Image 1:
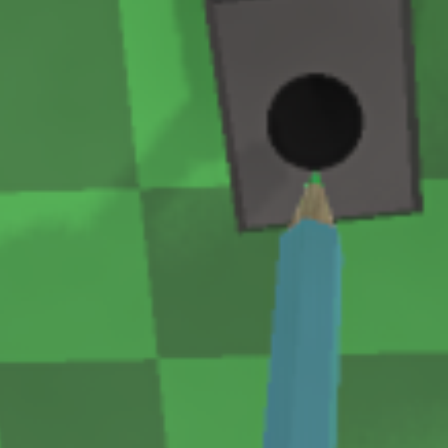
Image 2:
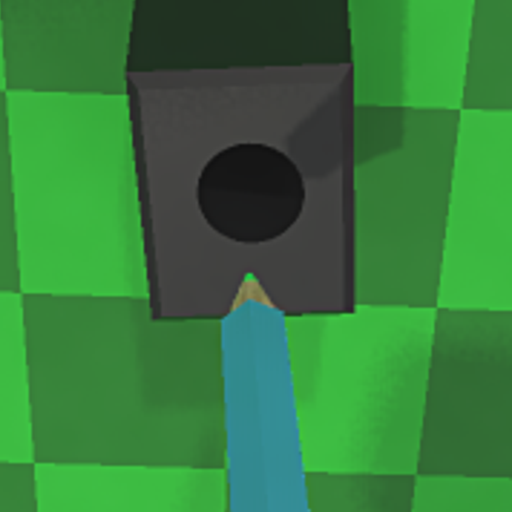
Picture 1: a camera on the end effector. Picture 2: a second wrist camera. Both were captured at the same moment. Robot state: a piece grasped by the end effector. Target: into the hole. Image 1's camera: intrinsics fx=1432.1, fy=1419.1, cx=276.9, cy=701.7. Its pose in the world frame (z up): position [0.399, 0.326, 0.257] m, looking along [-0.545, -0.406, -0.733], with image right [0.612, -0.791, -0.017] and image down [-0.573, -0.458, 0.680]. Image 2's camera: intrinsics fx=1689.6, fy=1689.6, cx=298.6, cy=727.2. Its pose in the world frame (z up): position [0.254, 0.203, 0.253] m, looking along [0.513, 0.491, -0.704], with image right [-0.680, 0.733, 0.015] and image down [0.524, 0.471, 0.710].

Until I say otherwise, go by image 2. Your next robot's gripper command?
Swing the piece's back end 2.3° left and 8.1° away from the camera, pivoting on its leading end. Then push it straight in.
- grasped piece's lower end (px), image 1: (315,175)
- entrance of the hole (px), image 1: (314,123)
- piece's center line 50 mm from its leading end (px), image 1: (302,410)
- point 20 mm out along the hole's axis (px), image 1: (315,178)
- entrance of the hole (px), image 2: (250,194)
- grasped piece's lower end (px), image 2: (249,276)
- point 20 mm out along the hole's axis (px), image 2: (250,272)
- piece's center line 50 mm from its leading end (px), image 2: (266,469)
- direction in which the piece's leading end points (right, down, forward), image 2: [-0.06, -0.60, 0.80]
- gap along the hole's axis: 20 mm
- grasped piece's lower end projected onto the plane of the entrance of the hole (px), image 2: (250,197)
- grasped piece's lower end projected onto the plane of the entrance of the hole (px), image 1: (315,119)
